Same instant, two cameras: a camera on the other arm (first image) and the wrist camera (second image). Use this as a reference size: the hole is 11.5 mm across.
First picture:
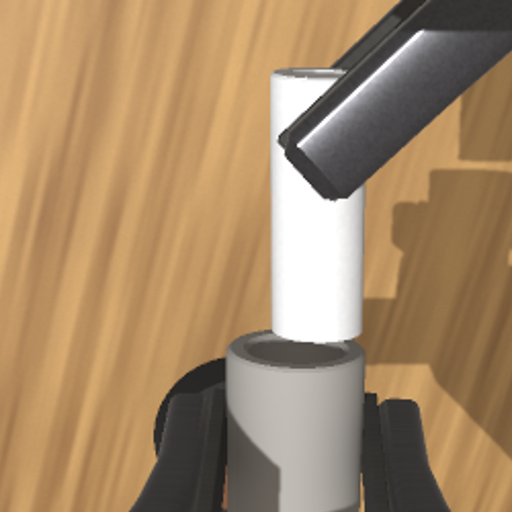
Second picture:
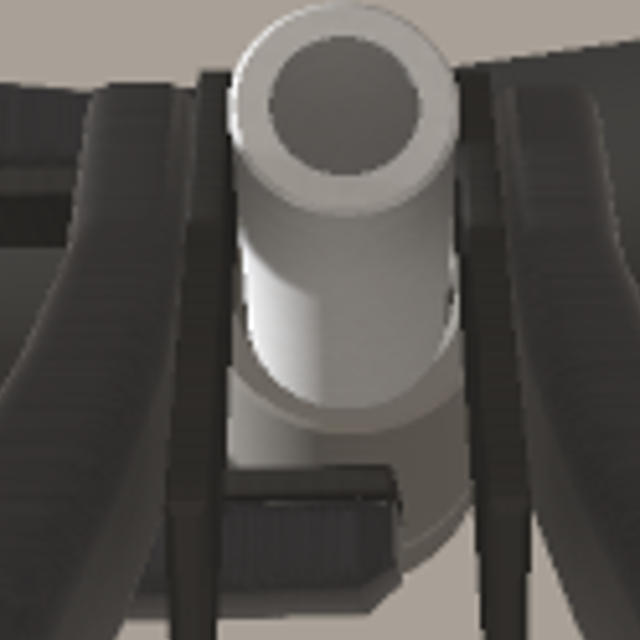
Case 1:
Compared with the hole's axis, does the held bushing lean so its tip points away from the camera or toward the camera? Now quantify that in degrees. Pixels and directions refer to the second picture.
toward, 1°

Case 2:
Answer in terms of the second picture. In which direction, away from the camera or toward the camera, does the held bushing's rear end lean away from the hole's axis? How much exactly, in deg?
away, 1°

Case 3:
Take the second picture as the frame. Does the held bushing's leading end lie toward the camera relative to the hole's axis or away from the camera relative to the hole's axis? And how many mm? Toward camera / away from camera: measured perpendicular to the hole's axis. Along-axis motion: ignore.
toward, 2.4 mm

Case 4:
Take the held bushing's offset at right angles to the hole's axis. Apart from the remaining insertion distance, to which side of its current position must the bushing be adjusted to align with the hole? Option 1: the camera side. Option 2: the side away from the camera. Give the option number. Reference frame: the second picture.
2
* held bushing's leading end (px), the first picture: (317, 329)
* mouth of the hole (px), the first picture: (296, 347)
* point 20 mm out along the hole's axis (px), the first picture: (299, 176)
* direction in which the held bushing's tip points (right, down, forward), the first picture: [-0.04, 0.90, 0.43]
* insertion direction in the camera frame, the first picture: [-0.05, 0.90, 0.43]
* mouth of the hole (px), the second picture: (348, 287)
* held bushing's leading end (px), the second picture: (347, 315)
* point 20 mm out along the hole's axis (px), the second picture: (347, 155)
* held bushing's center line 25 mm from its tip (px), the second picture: (345, 137)
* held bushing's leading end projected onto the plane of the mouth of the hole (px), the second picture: (347, 329)
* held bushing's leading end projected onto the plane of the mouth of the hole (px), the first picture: (316, 348)

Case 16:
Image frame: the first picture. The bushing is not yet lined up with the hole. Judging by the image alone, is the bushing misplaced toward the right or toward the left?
Toward the right
